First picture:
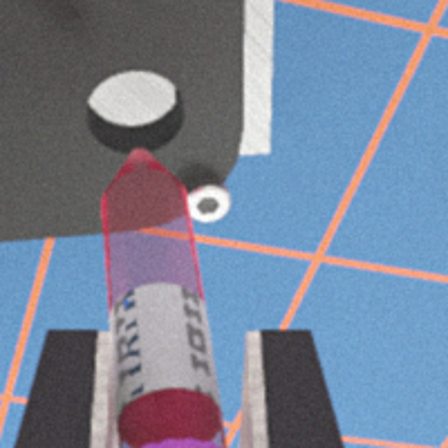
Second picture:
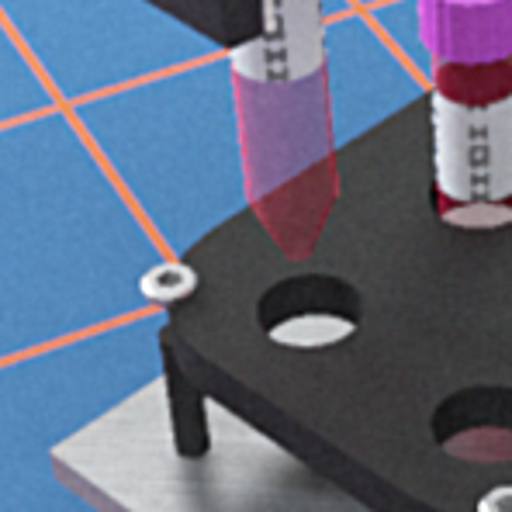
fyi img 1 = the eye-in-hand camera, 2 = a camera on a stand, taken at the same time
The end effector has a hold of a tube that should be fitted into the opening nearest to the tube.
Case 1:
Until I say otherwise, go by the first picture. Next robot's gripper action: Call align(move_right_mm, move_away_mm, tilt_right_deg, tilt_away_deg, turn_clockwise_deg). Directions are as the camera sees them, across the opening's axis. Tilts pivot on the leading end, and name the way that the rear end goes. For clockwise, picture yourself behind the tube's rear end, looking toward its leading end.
align(0.1, -1.1, 0, 0, 0)
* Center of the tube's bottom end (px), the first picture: (139, 157)
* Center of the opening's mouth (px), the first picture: (135, 114)
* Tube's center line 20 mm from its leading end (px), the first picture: (151, 257)
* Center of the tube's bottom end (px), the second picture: (299, 254)
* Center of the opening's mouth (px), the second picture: (309, 309)
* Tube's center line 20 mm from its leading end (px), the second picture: (285, 126)
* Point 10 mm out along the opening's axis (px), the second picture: (303, 248)
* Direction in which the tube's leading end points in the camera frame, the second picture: [0.04, 0.70, 0.71]
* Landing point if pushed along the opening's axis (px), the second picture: (303, 305)
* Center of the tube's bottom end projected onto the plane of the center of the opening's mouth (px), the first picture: (136, 121)
